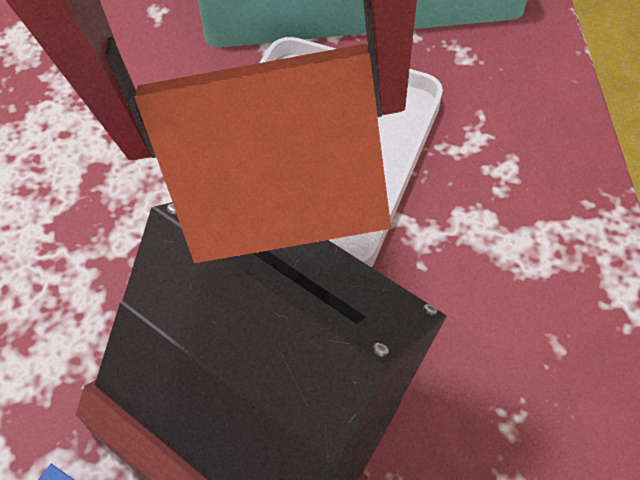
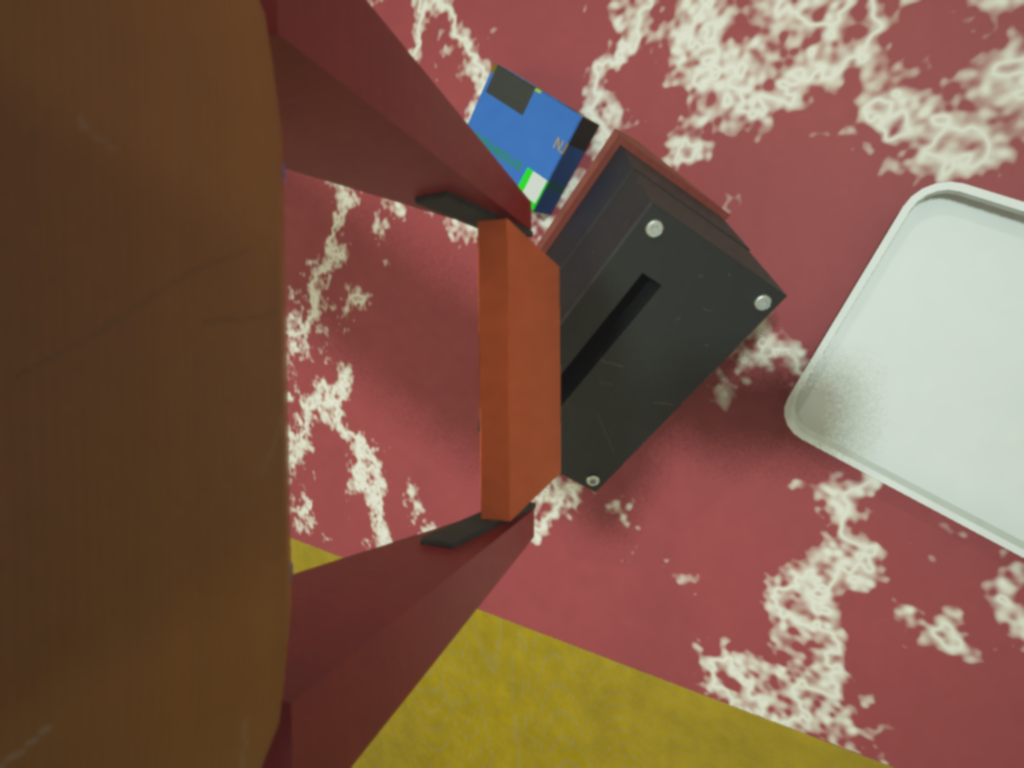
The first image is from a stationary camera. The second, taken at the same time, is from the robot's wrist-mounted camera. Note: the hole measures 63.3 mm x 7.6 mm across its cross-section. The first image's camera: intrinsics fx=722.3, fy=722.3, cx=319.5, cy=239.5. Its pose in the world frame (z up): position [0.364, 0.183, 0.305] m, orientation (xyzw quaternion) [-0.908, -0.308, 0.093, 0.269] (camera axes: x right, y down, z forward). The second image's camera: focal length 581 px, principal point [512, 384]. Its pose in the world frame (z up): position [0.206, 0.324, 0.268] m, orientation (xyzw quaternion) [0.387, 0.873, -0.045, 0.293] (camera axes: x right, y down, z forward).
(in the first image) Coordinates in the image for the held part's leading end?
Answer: [291, 240]
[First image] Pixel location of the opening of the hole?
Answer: [286, 269]
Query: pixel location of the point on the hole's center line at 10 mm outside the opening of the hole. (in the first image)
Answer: [296, 245]
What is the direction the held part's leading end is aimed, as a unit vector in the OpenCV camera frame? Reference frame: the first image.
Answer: [0.16, 0.76, 0.63]
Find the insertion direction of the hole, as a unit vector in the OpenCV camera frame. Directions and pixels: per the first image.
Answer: [-0.36, 0.83, 0.42]
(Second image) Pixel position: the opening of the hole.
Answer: [591, 354]
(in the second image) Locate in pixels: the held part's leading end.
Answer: [550, 370]
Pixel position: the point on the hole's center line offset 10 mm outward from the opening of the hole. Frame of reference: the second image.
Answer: [593, 369]
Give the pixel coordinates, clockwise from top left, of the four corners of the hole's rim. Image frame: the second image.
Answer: [642, 272], [661, 285], [547, 422], [529, 413]
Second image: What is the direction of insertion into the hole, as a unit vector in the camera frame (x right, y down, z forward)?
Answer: [0.05, -0.53, 0.84]
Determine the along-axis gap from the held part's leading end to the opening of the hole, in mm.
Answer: 18
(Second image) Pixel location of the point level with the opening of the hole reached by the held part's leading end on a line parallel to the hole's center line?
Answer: [549, 342]
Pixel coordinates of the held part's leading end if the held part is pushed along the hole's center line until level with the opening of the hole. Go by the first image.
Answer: [272, 286]
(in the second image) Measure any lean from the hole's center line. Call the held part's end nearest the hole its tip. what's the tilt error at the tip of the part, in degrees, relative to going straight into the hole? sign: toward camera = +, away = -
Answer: -31.6°
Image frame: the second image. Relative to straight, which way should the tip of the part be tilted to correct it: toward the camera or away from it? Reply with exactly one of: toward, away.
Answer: toward
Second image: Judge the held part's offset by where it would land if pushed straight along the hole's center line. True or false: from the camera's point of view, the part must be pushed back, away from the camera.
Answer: True
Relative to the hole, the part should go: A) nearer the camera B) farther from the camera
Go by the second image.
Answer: B
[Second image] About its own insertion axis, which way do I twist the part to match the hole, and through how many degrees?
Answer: Clockwise, through 37.6 degrees.
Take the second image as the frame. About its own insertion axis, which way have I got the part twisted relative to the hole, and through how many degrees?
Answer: Counterclockwise, through 37.6 degrees.
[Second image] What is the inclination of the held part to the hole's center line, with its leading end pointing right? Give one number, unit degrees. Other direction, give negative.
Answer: 9.2
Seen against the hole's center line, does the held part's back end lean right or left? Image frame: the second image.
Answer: Left
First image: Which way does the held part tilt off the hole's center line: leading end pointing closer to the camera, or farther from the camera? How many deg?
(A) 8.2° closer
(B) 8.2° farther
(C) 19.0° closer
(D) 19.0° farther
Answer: D
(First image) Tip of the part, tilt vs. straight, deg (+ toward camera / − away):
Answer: -19.0°
